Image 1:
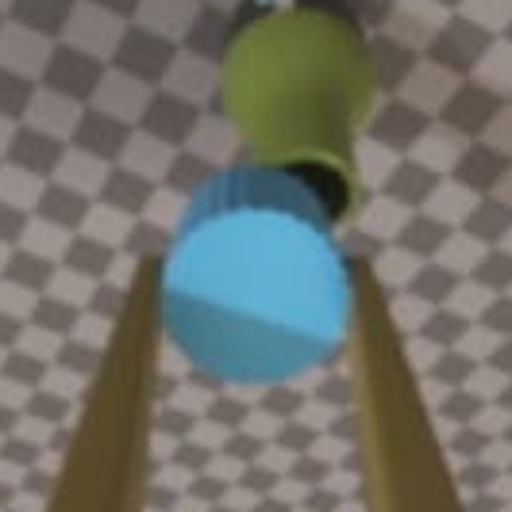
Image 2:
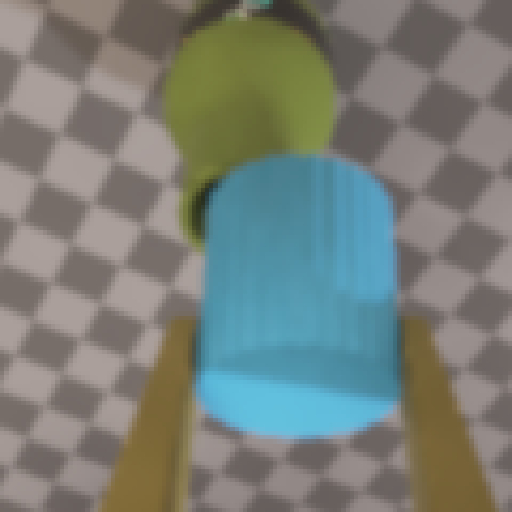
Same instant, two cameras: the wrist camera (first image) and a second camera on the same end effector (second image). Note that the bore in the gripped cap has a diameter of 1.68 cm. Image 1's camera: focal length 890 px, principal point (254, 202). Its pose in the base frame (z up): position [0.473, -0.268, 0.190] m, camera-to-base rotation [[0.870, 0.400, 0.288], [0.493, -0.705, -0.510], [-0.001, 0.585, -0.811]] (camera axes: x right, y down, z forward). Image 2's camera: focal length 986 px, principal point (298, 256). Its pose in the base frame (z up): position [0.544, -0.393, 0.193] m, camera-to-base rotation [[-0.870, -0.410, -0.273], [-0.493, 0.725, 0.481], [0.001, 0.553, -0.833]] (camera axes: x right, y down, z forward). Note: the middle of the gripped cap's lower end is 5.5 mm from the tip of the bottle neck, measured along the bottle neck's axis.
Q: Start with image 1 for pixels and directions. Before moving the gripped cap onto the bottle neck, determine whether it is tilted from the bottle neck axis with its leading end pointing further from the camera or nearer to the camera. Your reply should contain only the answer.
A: Further

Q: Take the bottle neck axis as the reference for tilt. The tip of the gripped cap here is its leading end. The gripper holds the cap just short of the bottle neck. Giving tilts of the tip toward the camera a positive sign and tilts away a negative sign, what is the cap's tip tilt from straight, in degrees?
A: -22°

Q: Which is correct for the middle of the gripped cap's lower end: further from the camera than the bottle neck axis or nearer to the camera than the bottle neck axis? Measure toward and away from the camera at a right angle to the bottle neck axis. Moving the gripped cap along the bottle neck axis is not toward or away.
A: Further
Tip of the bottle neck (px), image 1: (306, 196)
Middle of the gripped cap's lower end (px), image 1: (253, 240)
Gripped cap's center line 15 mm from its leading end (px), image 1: (253, 273)
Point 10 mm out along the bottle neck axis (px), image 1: (309, 237)
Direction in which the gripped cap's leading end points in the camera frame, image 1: [-0.01, -0.24, 0.97]
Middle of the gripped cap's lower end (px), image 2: (299, 213)
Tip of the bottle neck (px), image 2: (239, 217)
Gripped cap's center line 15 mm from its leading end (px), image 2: (298, 316)
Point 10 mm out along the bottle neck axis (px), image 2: (235, 260)
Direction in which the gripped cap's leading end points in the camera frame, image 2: [0.01, -0.82, 0.57]
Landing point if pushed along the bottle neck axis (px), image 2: (299, 191)
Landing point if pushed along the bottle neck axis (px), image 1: (253, 217)
